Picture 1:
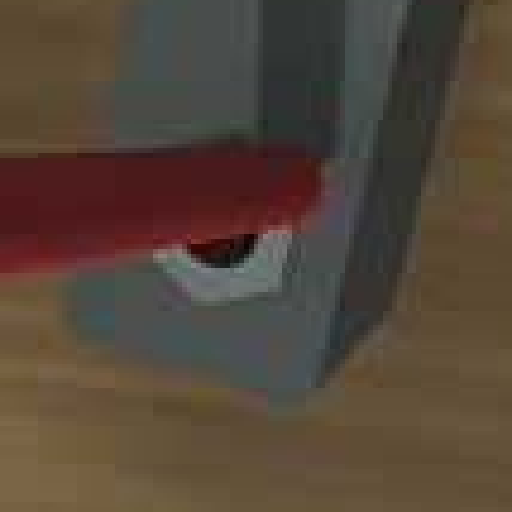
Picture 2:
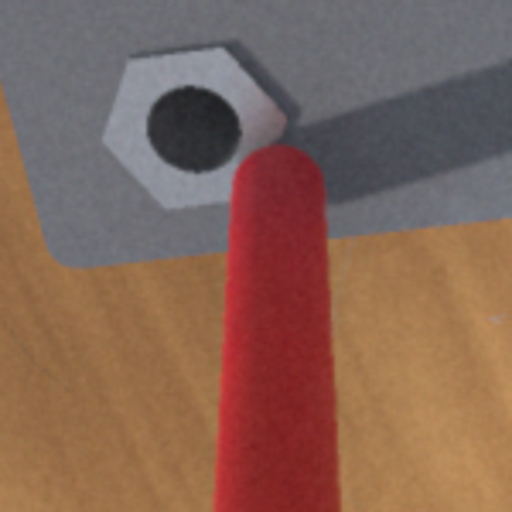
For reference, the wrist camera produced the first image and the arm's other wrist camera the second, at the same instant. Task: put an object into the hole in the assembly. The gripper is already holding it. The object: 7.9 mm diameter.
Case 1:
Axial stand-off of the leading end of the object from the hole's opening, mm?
1.8 mm
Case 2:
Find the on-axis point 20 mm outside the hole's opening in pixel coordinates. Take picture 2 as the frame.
(152, 240)
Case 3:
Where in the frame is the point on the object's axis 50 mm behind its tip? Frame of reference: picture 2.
(277, 420)
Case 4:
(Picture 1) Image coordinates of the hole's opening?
(218, 225)
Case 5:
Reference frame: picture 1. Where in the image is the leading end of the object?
(282, 183)
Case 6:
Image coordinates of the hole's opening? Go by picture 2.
(194, 130)
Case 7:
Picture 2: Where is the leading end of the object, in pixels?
(278, 189)
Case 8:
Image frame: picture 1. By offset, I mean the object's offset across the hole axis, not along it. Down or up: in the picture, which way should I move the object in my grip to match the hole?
down
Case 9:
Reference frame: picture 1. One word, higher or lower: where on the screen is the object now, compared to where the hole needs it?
higher
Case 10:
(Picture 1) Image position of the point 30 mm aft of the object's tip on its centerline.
(102, 204)
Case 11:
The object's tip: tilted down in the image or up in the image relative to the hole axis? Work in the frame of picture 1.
down
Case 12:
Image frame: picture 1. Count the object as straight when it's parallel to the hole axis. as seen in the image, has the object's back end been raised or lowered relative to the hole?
it's been raised.
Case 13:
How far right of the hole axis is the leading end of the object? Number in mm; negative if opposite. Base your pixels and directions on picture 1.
+7.0
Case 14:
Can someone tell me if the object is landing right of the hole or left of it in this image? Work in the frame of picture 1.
It's landing right of it.
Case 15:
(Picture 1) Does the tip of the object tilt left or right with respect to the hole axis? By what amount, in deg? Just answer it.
right, 5 deg
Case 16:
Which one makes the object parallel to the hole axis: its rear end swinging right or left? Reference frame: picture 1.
right
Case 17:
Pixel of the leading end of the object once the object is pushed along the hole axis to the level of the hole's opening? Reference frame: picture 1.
(289, 179)
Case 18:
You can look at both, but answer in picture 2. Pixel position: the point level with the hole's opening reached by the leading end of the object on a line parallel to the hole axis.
(281, 179)
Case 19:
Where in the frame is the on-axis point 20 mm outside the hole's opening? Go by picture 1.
(119, 291)
